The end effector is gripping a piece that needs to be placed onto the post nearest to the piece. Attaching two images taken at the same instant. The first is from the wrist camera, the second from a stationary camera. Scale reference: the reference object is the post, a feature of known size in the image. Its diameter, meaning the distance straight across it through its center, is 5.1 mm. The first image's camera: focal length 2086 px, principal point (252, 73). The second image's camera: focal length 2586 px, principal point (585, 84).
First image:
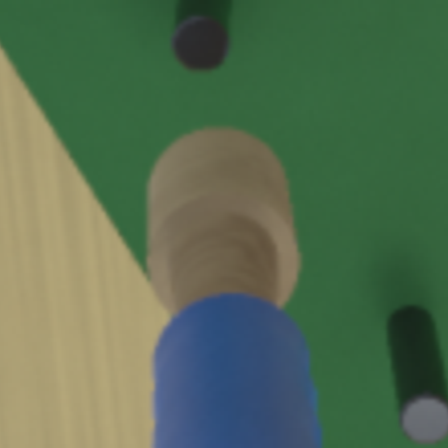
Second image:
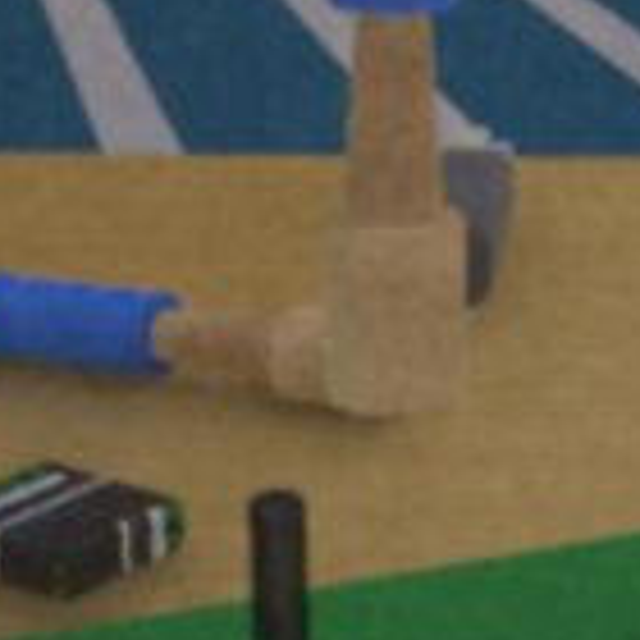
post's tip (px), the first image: (200, 45)
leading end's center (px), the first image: (218, 192)
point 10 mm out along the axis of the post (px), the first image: (197, 79)
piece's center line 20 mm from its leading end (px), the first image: (225, 286)
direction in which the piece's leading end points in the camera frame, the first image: [-0.04, -0.30, 0.95]
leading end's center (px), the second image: (394, 395)
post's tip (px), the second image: (276, 498)
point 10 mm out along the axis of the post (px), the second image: (272, 387)
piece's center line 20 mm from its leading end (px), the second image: (393, 166)
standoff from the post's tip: 9.1 mm
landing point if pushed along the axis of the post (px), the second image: (397, 496)
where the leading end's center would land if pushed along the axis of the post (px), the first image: (219, 156)

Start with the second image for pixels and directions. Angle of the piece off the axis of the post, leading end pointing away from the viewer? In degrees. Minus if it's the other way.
-2

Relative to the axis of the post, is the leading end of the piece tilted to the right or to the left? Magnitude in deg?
left, 1 degree

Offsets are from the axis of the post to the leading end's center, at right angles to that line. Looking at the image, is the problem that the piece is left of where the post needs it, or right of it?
It's right of it.

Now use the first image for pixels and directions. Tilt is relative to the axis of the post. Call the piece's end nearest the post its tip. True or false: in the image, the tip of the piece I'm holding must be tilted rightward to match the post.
True
